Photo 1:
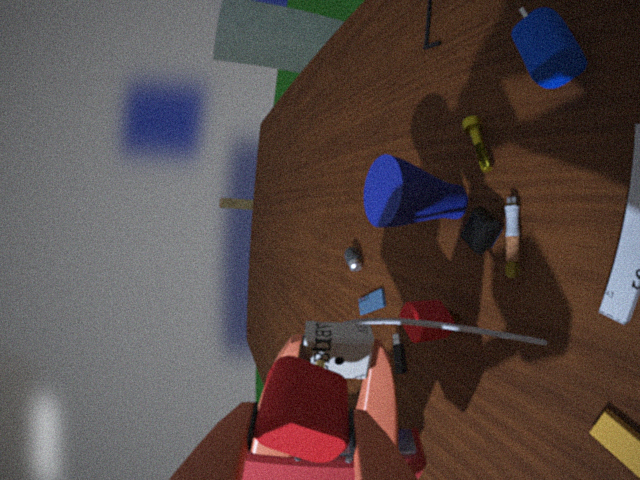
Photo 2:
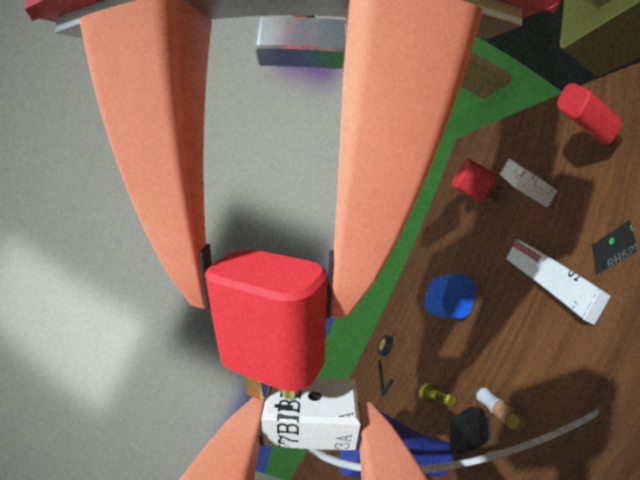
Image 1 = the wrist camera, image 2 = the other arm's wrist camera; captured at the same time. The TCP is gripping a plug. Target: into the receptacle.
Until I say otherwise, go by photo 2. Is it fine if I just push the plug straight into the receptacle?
No. Swing the plug's tail end 2° to the right and 4° away from the viewer, pivoting on its tip. Turn it 22° anticlockwise, as seen from its tail end. Move the plug 0.0090 m to the right and 0.0020 m toward the viewer. Then guide it straight in.
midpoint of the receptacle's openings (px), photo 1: (327, 360)
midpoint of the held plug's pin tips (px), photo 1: (309, 358)
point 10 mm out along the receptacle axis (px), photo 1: (328, 372)
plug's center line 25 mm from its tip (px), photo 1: (305, 394)
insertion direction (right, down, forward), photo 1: [0.01, -0.26, 0.97]
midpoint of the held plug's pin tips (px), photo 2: (275, 390)
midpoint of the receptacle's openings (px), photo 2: (299, 395)
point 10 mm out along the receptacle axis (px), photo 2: (299, 376)
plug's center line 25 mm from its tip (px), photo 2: (270, 340)
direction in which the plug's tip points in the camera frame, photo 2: [-0.01, 0.93, 0.37]
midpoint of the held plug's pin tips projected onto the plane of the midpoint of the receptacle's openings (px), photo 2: (275, 391)
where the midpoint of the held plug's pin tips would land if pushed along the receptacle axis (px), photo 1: (309, 357)

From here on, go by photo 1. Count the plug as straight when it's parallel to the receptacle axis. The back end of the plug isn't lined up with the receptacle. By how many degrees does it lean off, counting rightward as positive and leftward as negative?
-2°

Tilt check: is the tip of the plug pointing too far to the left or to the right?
right
